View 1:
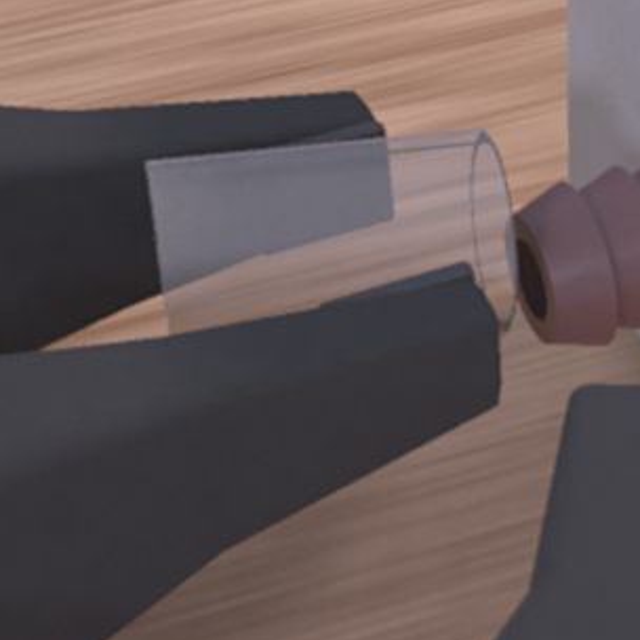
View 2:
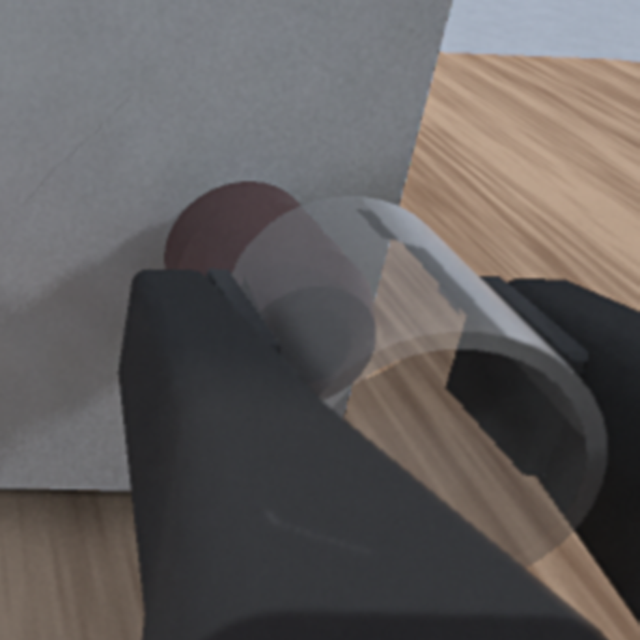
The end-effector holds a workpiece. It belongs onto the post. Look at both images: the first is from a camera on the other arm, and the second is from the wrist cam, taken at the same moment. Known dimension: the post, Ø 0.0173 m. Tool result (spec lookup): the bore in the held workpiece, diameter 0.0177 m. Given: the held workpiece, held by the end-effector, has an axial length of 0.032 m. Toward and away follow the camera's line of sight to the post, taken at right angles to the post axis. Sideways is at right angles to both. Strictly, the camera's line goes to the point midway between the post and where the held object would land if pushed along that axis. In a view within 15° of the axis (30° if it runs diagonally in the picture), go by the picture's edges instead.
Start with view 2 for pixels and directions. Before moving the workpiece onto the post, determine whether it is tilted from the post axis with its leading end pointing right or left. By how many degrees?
3° right

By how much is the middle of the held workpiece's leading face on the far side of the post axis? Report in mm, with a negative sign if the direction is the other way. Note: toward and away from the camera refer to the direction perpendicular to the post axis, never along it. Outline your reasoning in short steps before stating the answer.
View 2: leading end at (337, 299), post at (307, 347)
View 1: leading end at (493, 233), post at (530, 279)
Let g be the gap along the axis, d the offset away from view 2's camera, and s the offset to the right in view 2
s ≈ 4.9 mm
In view 2 it looks -2.3 mm out along the axis: 0.58 g + 0.81 d - 0.03 s = -2.3
In view 1 it looks 2.2 mm out along the axis: 0.96 g - 0.28 s = 2.2
Solving: g = 3.7 mm, d = -5.3 mm
Answer: -5.3

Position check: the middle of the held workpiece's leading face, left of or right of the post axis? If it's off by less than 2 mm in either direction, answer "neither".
right

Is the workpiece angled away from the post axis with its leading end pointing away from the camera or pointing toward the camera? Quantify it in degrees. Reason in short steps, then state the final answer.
If it were straight, the workpiece would be seen about 34° from end-on
It's seen about 25° from end-on
Its tail end leans 34 - 25 = 9° toward the camera, so its leading end points away from the camera
Answer: 9° away

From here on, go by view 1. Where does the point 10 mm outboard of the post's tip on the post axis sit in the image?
(437, 307)

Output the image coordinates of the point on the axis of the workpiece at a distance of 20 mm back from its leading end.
(287, 256)

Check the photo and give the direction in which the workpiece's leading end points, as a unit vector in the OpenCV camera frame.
[0.97, -0.13, 0.19]

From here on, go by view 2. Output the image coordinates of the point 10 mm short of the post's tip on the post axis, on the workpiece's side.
(345, 399)

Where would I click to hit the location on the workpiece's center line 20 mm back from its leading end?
(396, 391)

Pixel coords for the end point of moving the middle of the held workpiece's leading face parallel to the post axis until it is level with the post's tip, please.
(322, 281)

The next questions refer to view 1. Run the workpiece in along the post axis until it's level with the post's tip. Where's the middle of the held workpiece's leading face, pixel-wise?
(528, 223)

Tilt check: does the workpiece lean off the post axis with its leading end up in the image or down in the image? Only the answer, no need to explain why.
down

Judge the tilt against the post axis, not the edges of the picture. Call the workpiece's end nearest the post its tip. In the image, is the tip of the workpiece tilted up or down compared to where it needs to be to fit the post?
down
